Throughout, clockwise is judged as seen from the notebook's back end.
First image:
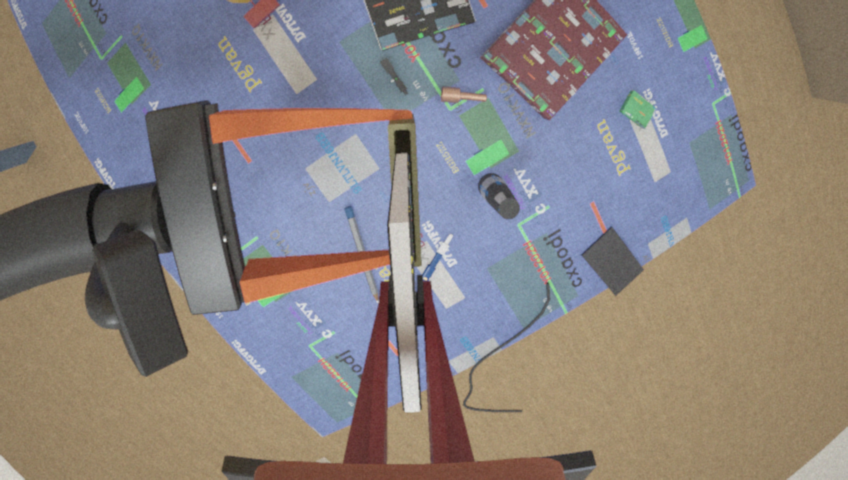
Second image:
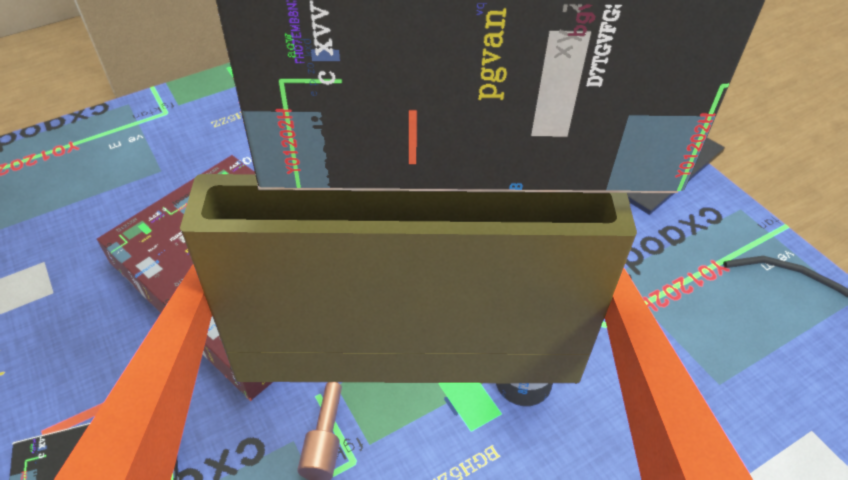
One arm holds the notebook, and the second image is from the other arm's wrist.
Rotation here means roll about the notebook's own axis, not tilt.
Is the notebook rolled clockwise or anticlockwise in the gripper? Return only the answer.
anticlockwise
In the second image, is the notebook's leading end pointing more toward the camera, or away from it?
away
